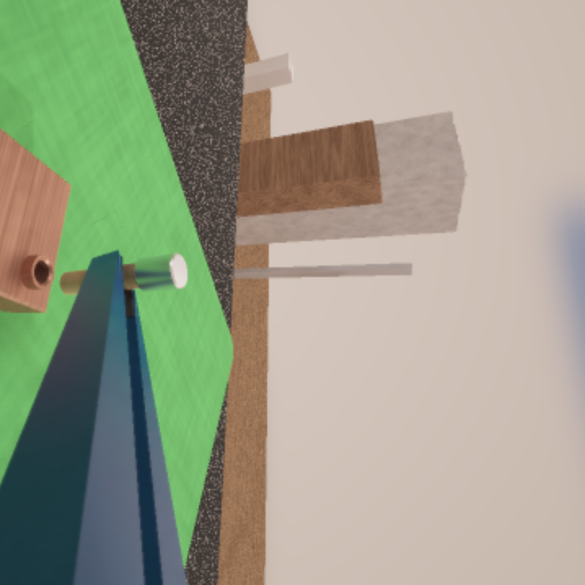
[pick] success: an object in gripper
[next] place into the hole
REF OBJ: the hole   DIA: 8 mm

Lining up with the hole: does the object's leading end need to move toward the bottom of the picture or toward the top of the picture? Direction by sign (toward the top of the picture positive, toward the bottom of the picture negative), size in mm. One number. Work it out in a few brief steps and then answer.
Tip at x=67, y=283, hole at x=43, y=272
Gap along the axis ≈ 11.0 mm
Pushed straight in, it lands at x=41, y=283
Its miss has a component of 11.9 px toward the bottom of the picture
Scale that way ≈ 2.91 px/mm
Offset = 11.9 / 2.91 = 4.1 mm
Answer: 4.1
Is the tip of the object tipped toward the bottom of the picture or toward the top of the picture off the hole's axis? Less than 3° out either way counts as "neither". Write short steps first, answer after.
Tip at x=67, y=283
30 mm back along its center line: x=144, y=274
If it were straight, that would be at x=148, y=281
The difference has a component of 7.3 px toward the top of the picture
At about 3.42 px/mm, that's 7.3 / 3.42 = 2.1 mm
Its tail end leans asin(2.1 / 30) = 4° that way, so its tip points toward the bottom of the picture
Answer: down
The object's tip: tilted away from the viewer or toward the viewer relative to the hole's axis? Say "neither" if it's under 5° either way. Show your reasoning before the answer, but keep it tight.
Tip at x=67, y=283
30 mm back along its center line: x=144, y=274
If it were straight, that would be at x=148, y=281
The difference has a component of 2.5 px toward the viewer
At about 1.55 px/mm, that's 2.5 / 1.55 = 1.6 mm
Its tail end leans asin(1.6 / 30) = 3° that way, so its tip points away from the viewer
Answer: neither
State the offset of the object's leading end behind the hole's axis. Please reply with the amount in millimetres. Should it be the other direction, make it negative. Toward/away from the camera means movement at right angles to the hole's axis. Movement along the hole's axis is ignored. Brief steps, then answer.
Tip at x=67, y=283, hole at x=43, y=272
Gap along the axis ≈ 11.0 mm
Pushed straight in, it lands at x=41, y=283
Its miss has a component of 2.0 px toward the viewer
Scale that way ≈ 1.9 px/mm
Offset = 2.0 / 1.9 = 1.1 mm
Answer: -1.1
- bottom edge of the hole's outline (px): x=43, y=283
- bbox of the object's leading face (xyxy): [59, 272, 74, 294]
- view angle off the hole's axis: 50°
